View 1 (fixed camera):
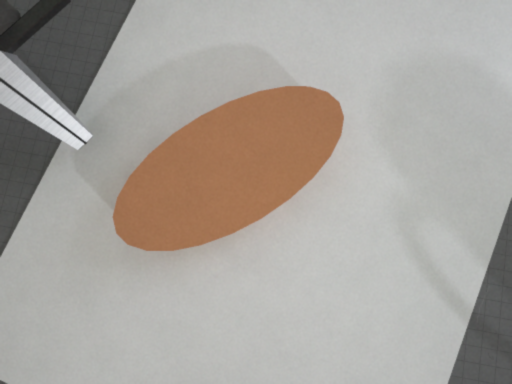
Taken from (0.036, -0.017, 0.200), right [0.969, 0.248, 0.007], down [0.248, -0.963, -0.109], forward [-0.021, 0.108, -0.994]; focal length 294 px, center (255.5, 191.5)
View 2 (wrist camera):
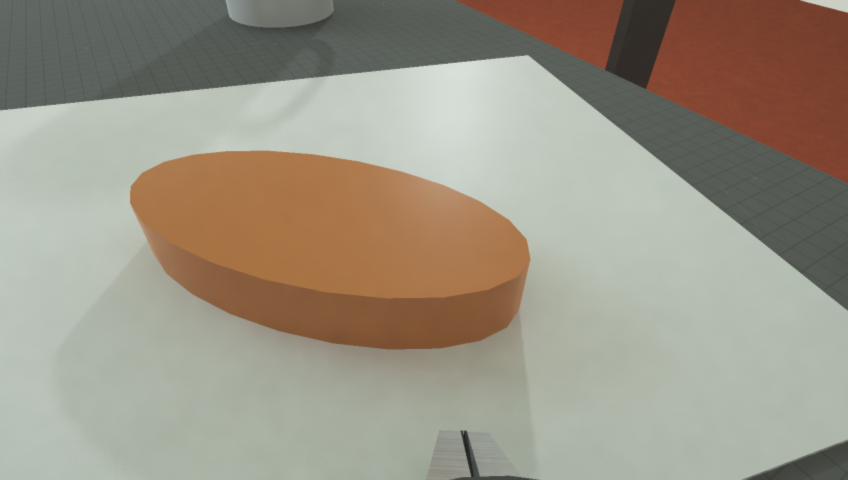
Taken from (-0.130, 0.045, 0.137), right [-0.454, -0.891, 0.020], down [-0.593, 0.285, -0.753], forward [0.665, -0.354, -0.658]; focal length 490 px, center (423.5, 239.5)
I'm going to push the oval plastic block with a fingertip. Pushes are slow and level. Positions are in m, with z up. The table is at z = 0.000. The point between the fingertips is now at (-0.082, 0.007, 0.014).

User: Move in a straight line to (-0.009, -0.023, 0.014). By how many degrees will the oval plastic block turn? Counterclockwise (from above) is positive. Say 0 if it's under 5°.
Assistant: 21
